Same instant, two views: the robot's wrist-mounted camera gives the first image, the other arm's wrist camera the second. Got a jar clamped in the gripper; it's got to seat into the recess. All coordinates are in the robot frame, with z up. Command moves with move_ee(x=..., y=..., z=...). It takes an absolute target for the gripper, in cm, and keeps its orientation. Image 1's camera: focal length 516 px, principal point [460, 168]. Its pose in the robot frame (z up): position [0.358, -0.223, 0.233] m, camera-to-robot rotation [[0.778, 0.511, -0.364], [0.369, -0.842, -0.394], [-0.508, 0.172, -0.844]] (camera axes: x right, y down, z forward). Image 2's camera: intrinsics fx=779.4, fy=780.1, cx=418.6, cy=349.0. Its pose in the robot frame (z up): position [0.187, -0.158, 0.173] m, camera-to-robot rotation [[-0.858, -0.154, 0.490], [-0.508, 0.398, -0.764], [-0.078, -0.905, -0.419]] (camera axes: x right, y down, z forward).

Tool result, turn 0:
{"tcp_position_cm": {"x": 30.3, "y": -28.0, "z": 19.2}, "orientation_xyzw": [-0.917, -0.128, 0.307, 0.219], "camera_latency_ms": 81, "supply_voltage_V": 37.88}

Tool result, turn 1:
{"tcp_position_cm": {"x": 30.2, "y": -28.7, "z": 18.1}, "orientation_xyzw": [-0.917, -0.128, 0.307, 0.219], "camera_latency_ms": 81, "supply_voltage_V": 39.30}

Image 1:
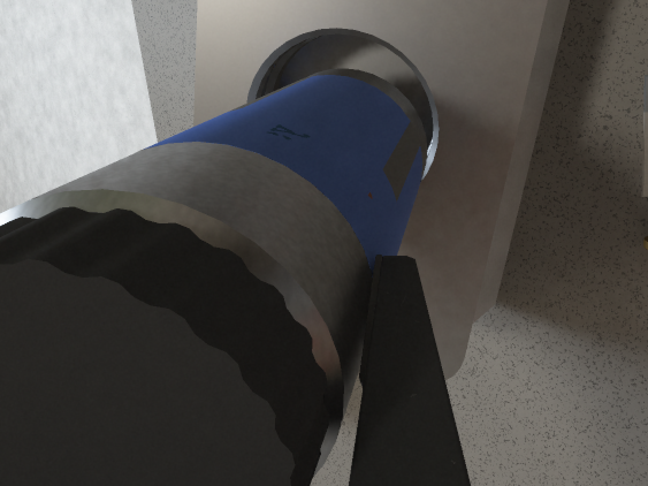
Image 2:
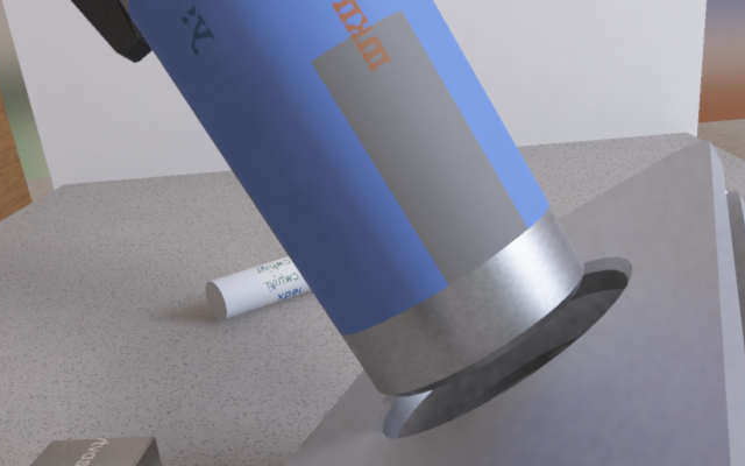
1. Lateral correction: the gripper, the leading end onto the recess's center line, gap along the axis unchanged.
move_ee(x=29.8, y=-28.2, z=18.3)
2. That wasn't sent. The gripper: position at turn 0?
{"x": 30.3, "y": -28.0, "z": 19.2}
